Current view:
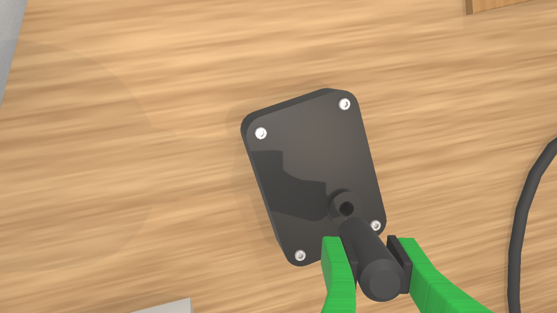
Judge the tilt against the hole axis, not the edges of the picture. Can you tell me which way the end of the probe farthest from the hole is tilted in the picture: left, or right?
Left
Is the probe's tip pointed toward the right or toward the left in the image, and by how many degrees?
Toward the right, 11°
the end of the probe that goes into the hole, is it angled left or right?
right
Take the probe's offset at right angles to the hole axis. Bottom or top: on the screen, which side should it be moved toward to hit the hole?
top
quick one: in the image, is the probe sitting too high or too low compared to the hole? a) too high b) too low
b
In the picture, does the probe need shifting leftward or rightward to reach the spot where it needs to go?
It needs shifting rightward.
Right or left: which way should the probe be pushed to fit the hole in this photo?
It should be pushed to the right.
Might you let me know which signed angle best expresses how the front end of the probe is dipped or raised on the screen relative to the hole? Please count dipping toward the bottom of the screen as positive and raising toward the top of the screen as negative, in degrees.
+3°
